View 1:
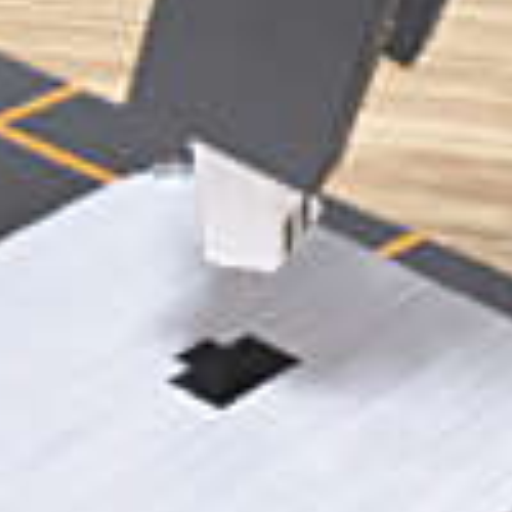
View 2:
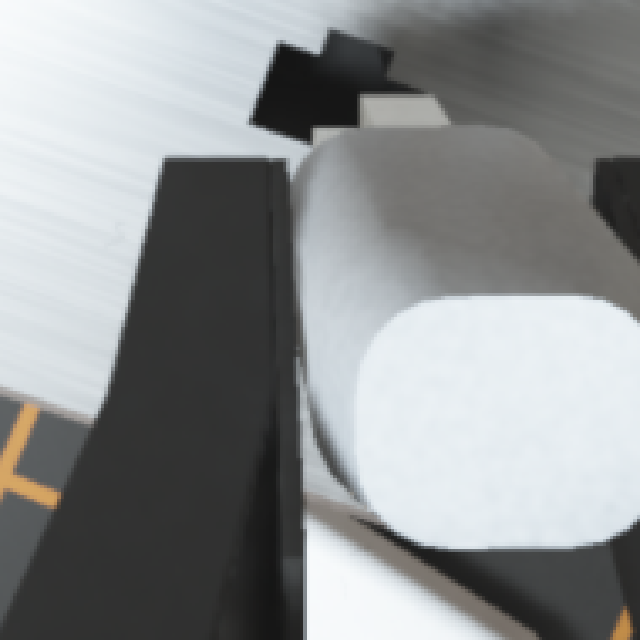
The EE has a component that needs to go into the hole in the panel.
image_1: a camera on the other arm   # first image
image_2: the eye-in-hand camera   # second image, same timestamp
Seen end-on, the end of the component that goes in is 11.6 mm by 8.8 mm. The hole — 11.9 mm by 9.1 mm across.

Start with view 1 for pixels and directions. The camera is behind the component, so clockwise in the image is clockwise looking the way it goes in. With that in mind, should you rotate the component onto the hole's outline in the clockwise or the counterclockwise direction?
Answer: Rotate it in the clockwise direction.
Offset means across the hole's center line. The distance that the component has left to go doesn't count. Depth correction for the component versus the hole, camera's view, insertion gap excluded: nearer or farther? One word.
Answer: nearer
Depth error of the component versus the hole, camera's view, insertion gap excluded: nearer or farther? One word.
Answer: farther
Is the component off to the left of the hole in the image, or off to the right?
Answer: It's off to the right.
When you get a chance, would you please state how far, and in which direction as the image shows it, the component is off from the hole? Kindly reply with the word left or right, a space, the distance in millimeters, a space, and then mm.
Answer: right 2 mm
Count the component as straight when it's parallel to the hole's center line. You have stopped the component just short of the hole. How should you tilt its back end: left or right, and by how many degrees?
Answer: Right, 4°
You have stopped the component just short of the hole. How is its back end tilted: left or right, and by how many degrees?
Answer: Left, 4°
